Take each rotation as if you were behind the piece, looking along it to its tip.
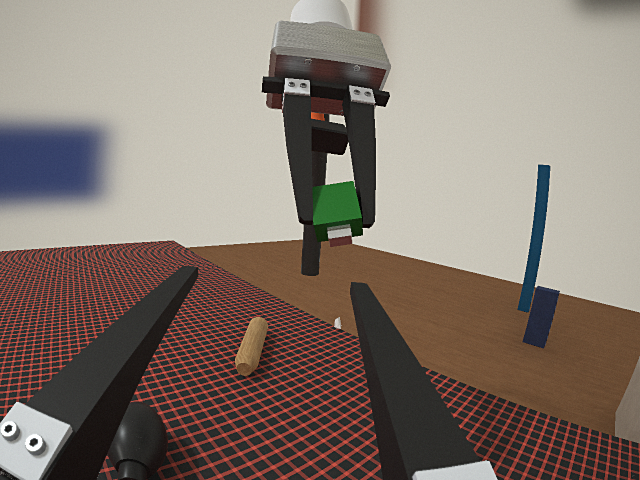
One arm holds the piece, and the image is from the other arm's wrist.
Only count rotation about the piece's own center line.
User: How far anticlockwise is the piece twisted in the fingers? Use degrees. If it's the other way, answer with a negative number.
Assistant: -17.6
